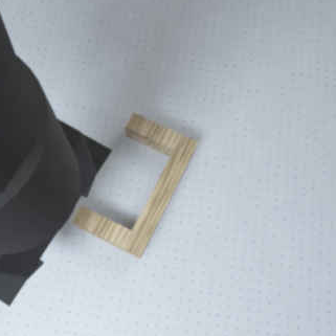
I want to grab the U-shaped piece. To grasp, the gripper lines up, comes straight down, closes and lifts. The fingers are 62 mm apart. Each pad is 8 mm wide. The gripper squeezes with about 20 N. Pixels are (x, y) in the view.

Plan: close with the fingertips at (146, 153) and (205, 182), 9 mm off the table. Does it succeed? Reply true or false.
true
